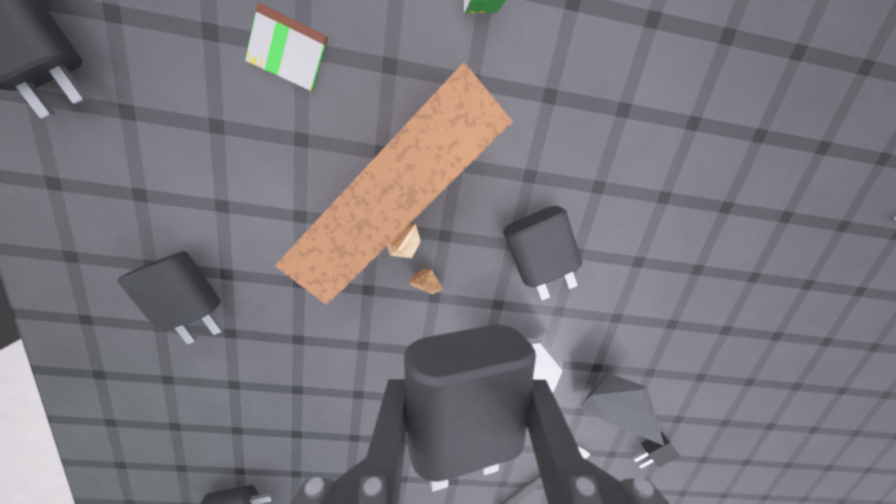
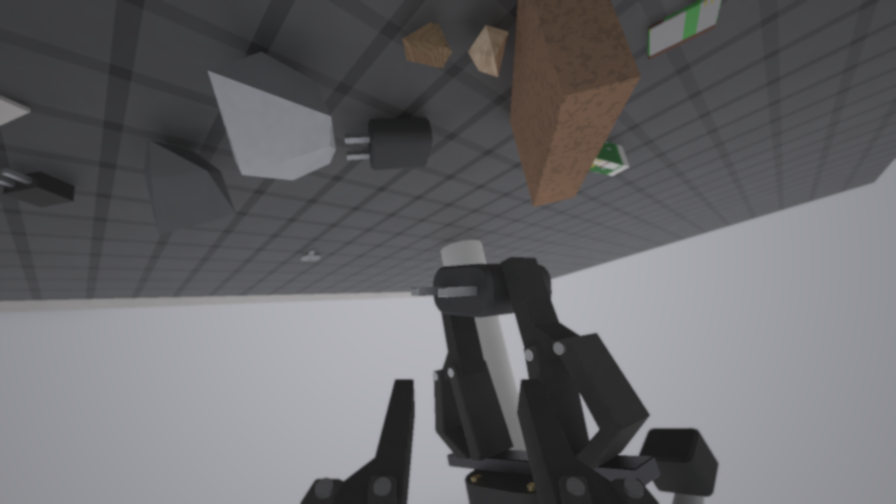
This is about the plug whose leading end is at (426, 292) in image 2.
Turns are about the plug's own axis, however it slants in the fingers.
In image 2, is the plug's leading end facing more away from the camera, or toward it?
Toward

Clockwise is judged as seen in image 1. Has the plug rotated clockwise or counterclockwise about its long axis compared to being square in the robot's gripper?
Counterclockwise
